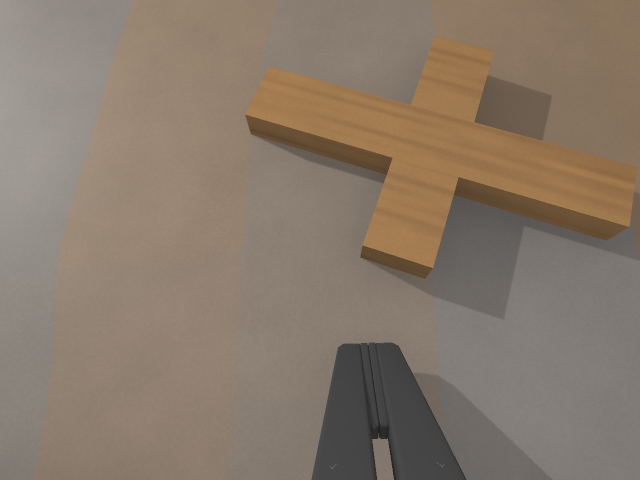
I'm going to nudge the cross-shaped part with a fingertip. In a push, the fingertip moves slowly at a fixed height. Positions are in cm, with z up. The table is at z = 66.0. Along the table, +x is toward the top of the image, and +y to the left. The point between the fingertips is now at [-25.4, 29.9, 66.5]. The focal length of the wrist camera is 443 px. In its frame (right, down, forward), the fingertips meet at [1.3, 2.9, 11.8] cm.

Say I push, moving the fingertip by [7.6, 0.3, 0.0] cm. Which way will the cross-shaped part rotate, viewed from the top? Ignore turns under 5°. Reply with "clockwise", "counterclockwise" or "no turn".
clockwise

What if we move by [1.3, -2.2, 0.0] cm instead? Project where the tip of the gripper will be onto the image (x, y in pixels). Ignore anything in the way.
[445, 300]
